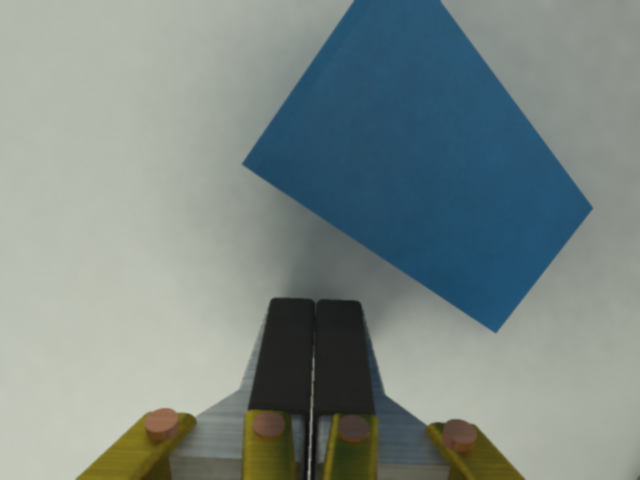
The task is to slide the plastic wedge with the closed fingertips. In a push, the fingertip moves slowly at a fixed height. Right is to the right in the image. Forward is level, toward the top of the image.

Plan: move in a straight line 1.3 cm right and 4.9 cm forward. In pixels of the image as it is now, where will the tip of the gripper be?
[376, 110]

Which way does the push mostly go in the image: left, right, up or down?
up

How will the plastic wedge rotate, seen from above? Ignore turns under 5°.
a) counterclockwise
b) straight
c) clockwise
c

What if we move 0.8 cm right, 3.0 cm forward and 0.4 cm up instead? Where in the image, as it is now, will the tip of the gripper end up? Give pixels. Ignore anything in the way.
[352, 202]
